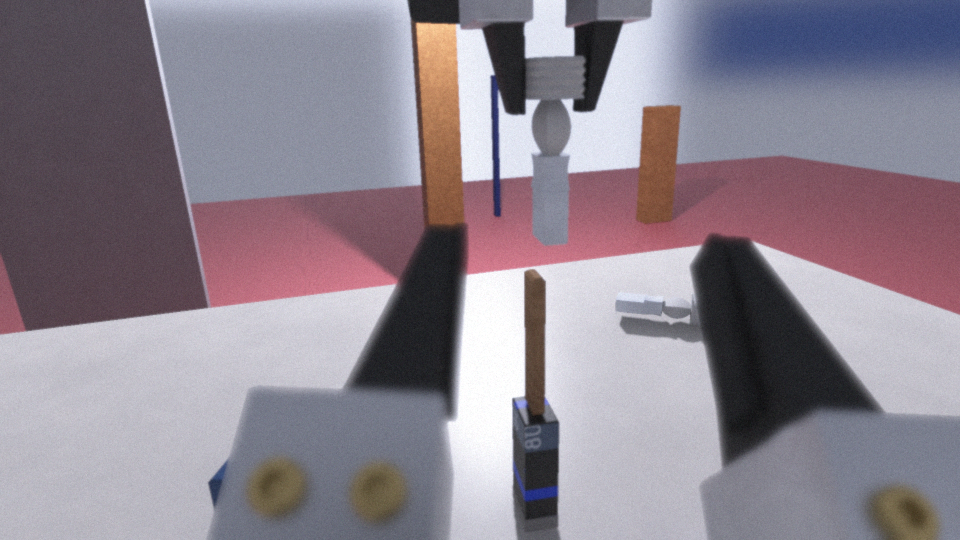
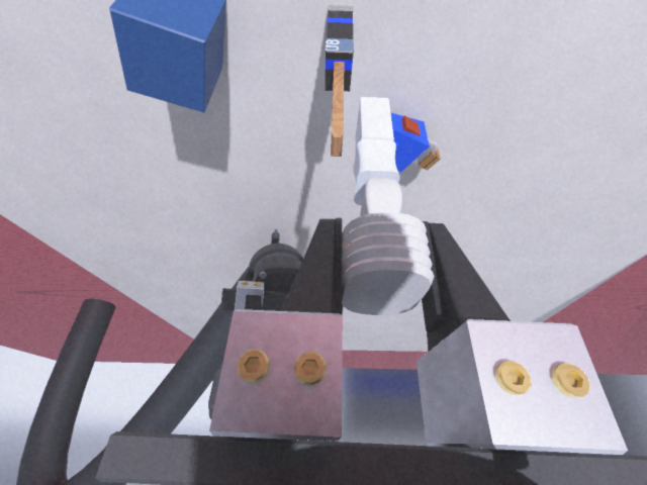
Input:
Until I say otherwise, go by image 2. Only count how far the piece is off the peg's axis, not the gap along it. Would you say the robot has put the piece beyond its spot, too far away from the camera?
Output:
No
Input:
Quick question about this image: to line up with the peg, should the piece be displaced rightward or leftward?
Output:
It should be displaced leftward.
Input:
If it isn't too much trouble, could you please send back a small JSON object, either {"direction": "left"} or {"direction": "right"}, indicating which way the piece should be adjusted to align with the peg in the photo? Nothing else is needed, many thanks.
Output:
{"direction": "left"}
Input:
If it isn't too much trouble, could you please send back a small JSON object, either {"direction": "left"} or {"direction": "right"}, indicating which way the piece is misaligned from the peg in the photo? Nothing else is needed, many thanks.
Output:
{"direction": "right"}
